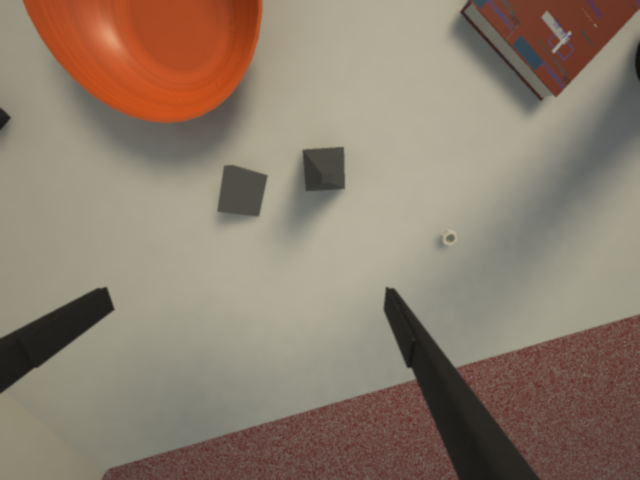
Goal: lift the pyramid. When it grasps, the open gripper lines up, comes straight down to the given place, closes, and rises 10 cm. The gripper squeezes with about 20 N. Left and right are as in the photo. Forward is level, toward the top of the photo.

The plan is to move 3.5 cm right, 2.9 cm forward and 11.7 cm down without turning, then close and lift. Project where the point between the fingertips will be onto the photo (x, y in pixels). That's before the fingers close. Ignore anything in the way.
(327, 186)

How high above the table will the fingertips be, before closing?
7.9 cm

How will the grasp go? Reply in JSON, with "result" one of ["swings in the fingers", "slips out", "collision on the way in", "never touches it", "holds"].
{"result": "holds"}
